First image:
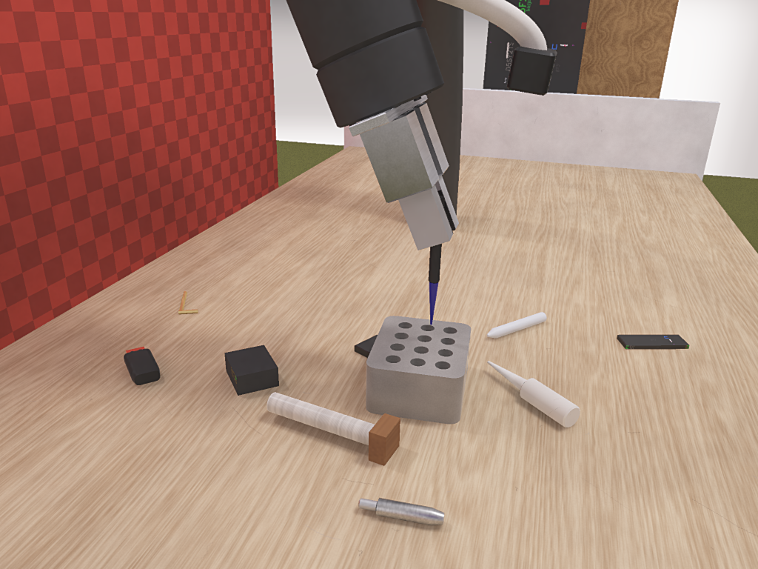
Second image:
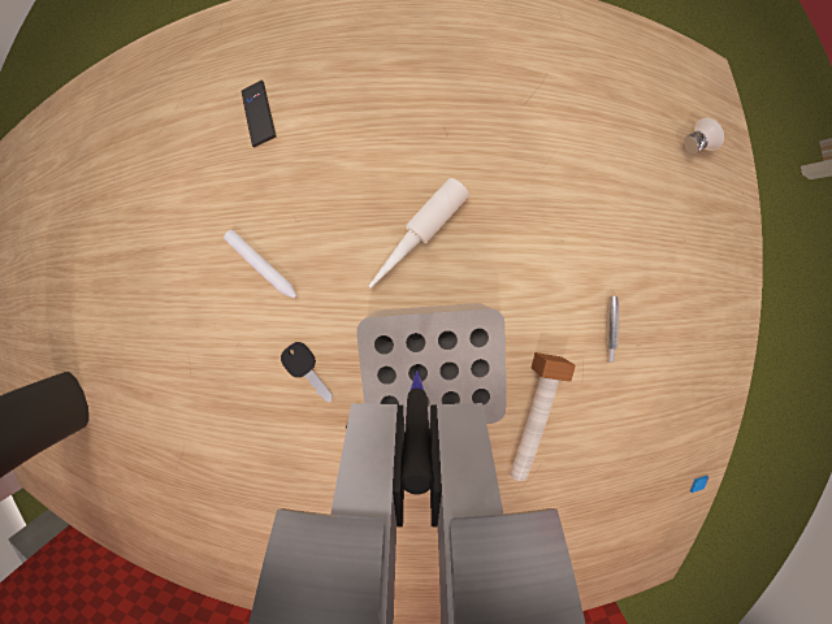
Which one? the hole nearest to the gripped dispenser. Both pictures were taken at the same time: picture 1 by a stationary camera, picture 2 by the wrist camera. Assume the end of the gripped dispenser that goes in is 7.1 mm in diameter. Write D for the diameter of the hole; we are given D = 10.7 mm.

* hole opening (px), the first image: (424, 338)
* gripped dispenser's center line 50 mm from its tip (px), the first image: (435, 260)
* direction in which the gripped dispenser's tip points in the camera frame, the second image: [0.00, -0.11, 0.99]
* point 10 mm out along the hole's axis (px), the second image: (418, 378)
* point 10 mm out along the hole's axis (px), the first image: (425, 326)
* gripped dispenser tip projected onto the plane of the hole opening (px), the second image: (417, 366)
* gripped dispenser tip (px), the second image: (417, 372)
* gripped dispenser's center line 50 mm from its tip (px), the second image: (417, 411)
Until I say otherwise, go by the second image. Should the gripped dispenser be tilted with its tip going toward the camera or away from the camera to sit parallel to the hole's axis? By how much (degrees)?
away, 0.1 degrees
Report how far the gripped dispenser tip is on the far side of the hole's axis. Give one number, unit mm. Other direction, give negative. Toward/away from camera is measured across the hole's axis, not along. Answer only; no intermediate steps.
-4.2
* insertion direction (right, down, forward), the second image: [0.00, -0.11, 0.99]
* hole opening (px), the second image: (418, 373)
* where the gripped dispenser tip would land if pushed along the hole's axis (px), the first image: (430, 339)
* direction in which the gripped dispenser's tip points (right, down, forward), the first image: [-0.02, 0.91, 0.40]
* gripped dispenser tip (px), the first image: (431, 324)
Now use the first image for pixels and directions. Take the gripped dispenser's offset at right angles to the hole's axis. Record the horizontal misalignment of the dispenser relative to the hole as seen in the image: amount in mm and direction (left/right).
4.2 mm right
